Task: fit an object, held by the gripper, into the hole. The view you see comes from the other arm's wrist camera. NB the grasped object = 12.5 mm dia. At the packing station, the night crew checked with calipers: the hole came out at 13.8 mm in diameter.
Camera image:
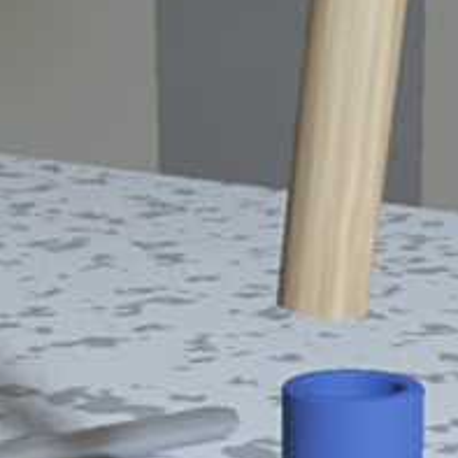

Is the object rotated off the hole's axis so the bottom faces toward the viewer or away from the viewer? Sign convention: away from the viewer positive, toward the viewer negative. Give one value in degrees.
1
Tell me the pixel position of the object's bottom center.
(321, 307)
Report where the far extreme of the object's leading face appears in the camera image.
(321, 297)
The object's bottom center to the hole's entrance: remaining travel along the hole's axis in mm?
8.5 mm
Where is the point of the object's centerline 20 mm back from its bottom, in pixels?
(338, 159)
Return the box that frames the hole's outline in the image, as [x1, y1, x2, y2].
[302, 372, 404, 396]
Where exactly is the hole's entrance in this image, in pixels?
(353, 384)
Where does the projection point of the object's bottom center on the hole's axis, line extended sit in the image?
(353, 321)
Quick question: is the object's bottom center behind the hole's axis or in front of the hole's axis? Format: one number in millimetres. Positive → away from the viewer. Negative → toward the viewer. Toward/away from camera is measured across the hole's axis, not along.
8.9
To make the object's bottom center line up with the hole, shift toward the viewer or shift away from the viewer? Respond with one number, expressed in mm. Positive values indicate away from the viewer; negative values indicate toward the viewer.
-8.9
